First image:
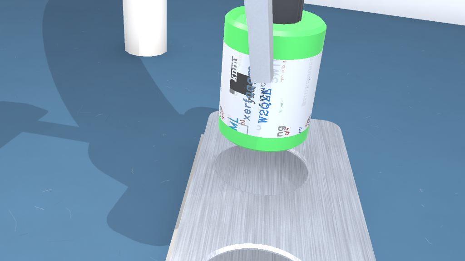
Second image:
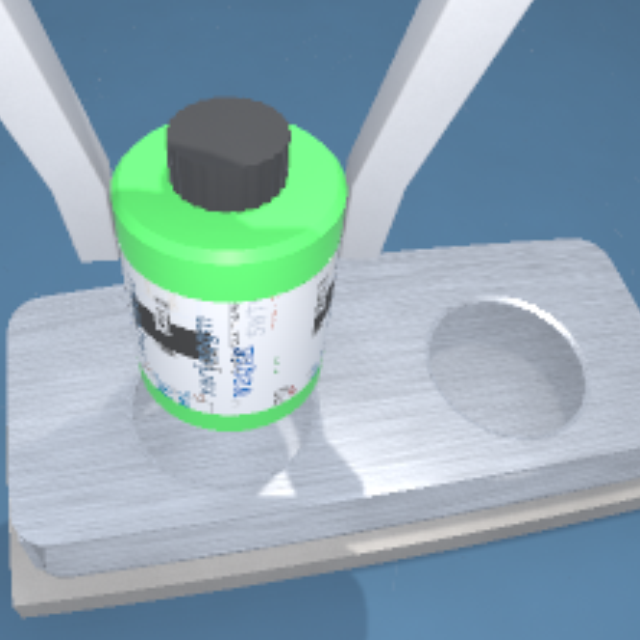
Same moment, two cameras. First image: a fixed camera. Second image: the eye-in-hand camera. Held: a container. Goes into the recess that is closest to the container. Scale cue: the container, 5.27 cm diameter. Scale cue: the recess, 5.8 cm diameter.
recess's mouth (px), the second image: (222, 402)
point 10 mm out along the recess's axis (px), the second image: (222, 384)

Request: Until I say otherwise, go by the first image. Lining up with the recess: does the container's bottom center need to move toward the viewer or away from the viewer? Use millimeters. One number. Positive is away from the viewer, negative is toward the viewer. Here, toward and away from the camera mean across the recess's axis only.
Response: 2.3
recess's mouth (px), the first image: (261, 164)

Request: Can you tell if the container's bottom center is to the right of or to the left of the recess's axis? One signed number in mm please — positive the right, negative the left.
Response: -2.0

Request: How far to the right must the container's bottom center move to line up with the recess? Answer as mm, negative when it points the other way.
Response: 2.0
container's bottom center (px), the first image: (262, 130)
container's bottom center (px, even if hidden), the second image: (230, 357)

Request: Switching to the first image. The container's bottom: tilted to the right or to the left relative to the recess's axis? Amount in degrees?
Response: 0°
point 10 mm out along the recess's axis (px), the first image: (263, 151)
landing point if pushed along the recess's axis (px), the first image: (258, 166)
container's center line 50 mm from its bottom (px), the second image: (229, 230)
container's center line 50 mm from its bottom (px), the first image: (272, 49)

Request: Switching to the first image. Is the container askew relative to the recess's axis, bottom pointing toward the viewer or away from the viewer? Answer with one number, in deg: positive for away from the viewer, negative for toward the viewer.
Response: 0
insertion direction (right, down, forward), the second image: [0.02, 0.51, 0.86]
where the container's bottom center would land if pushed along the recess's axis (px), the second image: (230, 406)
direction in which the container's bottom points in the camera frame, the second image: [0.02, 0.51, 0.86]
